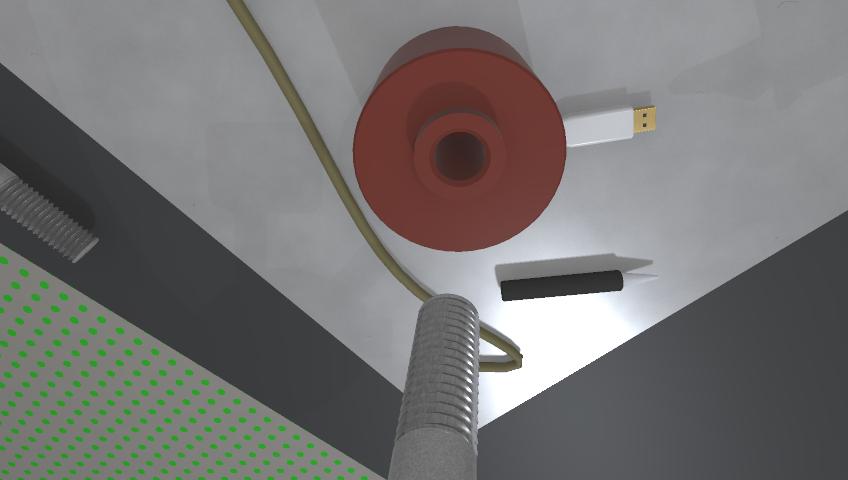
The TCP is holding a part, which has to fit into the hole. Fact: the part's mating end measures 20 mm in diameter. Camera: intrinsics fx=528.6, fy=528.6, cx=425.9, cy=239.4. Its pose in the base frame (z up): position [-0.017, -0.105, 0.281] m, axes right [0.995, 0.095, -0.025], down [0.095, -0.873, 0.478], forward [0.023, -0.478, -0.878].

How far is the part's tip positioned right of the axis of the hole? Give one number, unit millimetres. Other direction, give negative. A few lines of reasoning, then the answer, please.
Tip at [448, 317], hole at [459, 158]
Gap along the axis ≈ 68.2 mm
Pushed straight in, it lands at [446, 221]
Its miss has a component of 16.1 px left
Scale that way ≈ 2.4 px/mm
Offset = 16.1 / 2.4 = 6.7 mm
Final answer: -6.7
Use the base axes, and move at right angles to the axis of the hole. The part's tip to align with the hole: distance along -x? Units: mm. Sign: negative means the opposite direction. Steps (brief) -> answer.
Move right ≈ 6.7 mm, along [0.99, 0.16, 0.00]
Move farther from the camera ≈ -28.0 mm, along [0.16, -0.99, 0.00]
x: 6.7 × 0.99 + -28.0 × 0.16 = 2.2 mm
Final answer: -2.2
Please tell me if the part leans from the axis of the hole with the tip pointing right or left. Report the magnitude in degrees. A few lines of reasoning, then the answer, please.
Tip at [448, 317]
50 mm back along its center line: [435, 448]
If it were straight, that would be at [451, 447]
The difference has a component of 16.0 px left
At about 4.27 px/mm, that's 16.0 / 4.27 = 3.7 mm
Its tail end leans asin(3.7 / 50) = 4° that way, so its tip points right
Final answer: 4° right
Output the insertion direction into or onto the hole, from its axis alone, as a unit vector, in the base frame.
[0.00, 0.00, -1.00]
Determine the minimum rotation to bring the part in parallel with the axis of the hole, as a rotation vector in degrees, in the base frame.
[-1, 4, 0]
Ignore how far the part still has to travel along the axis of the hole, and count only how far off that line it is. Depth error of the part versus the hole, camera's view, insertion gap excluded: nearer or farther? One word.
farther
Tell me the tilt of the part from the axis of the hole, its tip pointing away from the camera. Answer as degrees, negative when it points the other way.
0
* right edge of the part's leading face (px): [477, 317]
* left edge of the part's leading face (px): [420, 317]
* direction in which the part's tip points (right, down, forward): [0.10, -0.49, 0.87]
